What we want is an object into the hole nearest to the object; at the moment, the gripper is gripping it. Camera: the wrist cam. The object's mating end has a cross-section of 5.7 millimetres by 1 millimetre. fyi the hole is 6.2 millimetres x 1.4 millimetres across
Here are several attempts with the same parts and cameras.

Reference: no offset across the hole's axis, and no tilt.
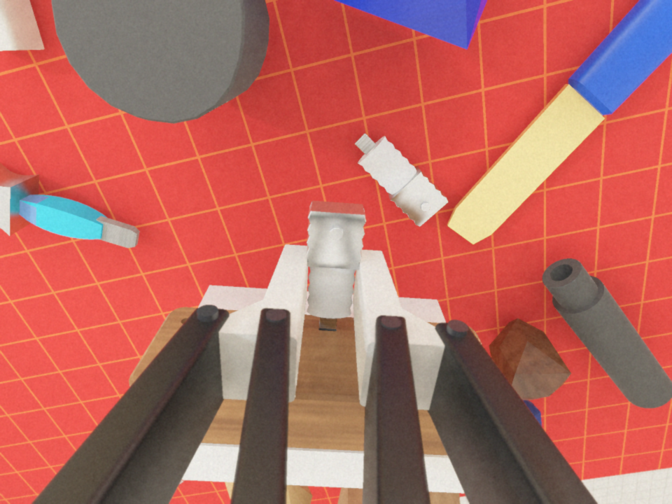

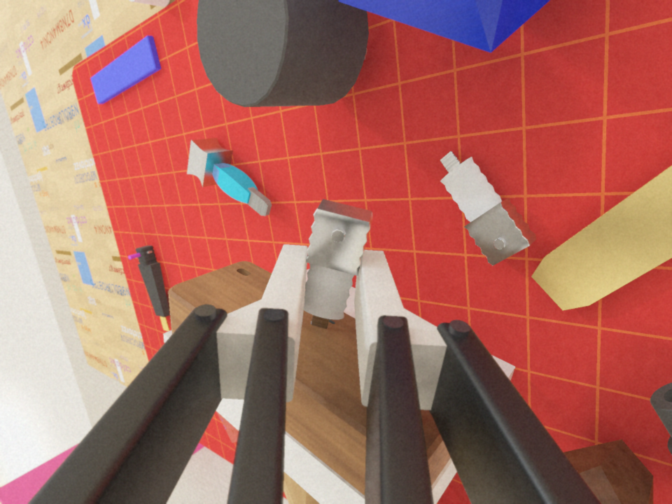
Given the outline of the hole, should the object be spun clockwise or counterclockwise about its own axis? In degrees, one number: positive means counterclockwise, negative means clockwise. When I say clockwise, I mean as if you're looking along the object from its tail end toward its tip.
-30

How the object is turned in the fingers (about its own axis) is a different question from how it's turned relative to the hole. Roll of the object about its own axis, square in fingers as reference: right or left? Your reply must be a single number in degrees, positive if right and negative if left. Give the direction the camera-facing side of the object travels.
-10

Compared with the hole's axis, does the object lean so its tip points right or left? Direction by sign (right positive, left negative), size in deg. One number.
-6
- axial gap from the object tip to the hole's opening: 0.4 mm

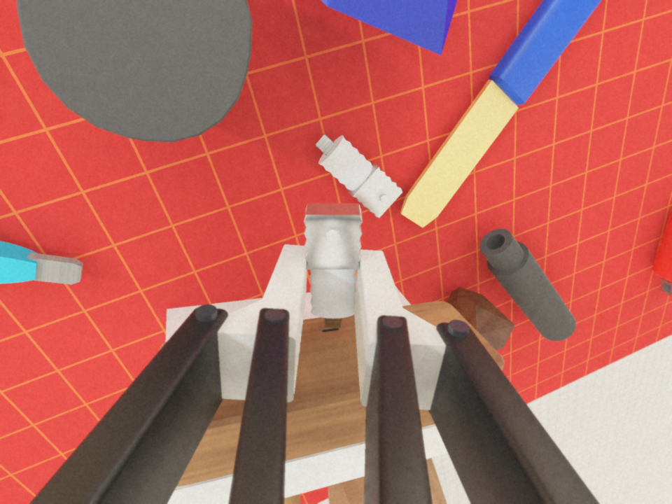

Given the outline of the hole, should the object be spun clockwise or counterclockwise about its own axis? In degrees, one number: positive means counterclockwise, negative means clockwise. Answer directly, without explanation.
+19

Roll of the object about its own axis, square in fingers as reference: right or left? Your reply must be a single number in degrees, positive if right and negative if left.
0

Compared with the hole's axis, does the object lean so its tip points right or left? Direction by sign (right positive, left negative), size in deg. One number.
+4
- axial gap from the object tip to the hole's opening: 2.8 mm
